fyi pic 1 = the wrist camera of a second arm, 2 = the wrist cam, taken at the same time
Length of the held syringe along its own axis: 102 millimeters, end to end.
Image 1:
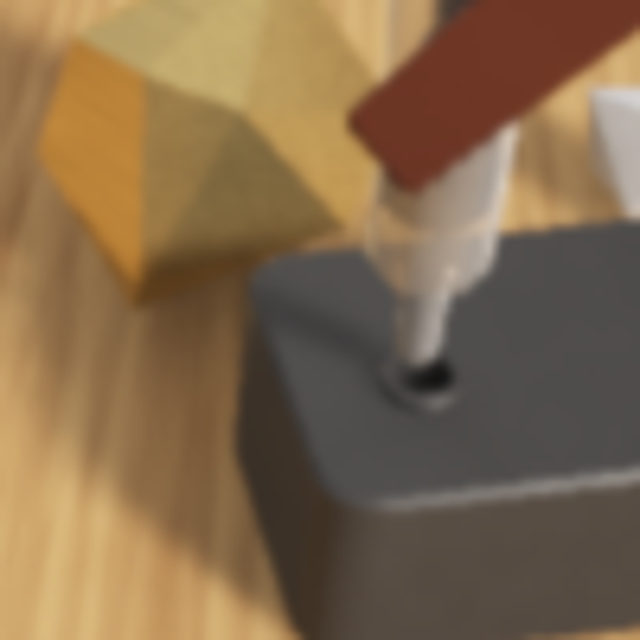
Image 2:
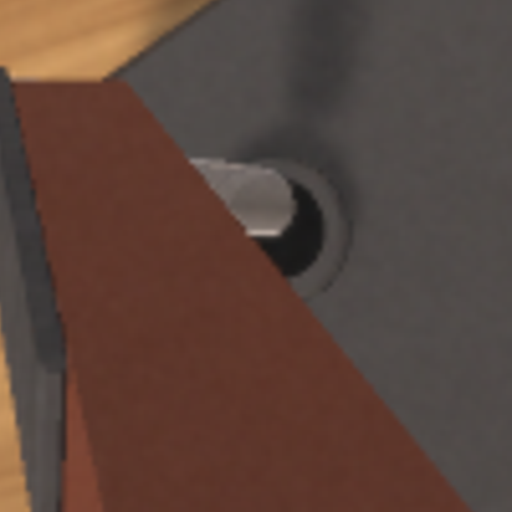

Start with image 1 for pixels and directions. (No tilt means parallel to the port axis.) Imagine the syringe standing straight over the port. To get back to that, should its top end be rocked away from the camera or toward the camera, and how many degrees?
Away from the camera, 20 degrees.
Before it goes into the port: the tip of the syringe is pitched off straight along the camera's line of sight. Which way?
Away from the lens
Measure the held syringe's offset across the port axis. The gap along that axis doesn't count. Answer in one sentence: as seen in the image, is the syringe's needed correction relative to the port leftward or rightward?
Its needed correction is rightward.
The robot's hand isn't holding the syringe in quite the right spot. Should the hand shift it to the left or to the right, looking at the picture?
It should shift it to the right.
